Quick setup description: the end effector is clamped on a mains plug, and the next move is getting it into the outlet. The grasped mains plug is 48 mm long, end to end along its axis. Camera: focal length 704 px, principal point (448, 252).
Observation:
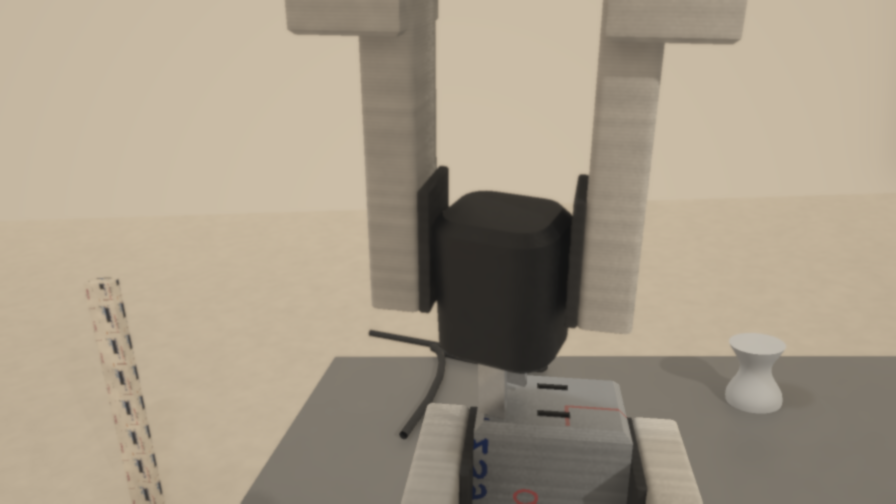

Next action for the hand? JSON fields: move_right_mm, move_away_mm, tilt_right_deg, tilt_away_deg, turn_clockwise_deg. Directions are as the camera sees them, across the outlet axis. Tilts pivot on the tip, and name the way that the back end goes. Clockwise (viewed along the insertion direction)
{"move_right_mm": 11.6, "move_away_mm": 3.2, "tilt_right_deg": 2, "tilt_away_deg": 9, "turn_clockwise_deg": -20}

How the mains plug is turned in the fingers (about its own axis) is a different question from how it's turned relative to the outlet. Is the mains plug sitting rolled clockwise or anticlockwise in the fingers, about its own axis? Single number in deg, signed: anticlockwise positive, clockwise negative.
-14

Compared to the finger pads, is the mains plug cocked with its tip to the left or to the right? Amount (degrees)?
right, 1°
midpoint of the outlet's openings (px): (552, 399)
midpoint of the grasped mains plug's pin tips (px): (503, 398)
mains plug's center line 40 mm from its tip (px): (502, 245)
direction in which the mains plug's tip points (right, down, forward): [0.04, 0.89, 0.45]
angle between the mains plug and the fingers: 4°
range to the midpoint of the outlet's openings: 17.3 cm
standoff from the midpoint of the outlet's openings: 0.0012 m
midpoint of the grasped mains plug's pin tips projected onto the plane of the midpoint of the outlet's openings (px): (503, 403)
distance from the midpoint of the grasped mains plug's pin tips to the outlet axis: 0.0120 m
